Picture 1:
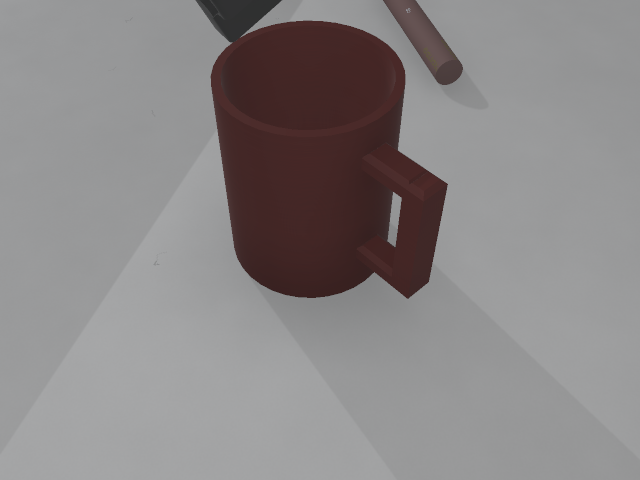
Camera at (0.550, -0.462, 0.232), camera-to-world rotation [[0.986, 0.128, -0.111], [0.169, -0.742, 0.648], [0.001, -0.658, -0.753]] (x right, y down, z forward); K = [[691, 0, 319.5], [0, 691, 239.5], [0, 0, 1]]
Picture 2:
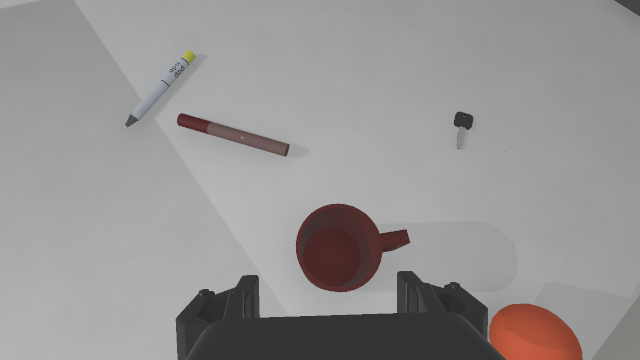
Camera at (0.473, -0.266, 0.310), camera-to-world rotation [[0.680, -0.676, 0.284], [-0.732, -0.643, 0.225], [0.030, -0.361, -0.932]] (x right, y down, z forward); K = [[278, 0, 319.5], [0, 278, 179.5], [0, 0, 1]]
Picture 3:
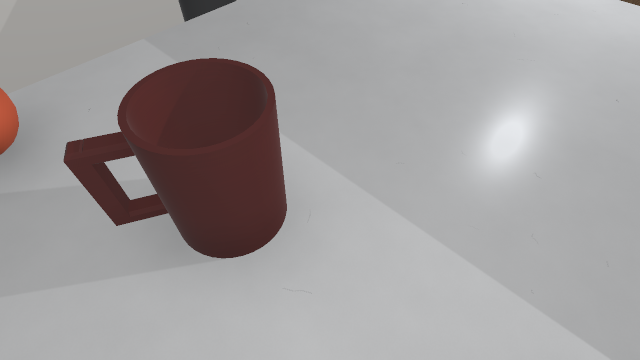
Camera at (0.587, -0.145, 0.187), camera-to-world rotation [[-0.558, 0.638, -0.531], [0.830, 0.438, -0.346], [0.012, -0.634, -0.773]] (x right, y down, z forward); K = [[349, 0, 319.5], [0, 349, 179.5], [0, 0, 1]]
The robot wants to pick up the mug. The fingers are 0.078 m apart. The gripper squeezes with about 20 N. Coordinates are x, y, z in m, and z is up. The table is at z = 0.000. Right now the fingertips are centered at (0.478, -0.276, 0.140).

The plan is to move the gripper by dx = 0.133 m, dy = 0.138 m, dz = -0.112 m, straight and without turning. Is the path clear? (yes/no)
yes

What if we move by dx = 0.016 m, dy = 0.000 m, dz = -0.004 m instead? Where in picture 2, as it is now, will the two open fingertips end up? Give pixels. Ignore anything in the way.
(280, 275) and (411, 271)

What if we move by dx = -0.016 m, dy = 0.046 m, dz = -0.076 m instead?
(223, 268) and (316, 265)

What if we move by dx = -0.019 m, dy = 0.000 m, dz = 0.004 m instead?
(230, 326) and (377, 321)

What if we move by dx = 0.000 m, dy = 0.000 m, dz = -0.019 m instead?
(264, 295) and (387, 291)

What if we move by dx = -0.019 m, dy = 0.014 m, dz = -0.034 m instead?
(232, 302) and (348, 299)

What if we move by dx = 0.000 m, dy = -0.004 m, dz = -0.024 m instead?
(269, 299) and (390, 296)

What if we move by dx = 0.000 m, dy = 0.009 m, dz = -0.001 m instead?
(248, 284) and (383, 281)

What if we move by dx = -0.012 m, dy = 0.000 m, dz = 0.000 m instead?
(243, 314) and (383, 309)
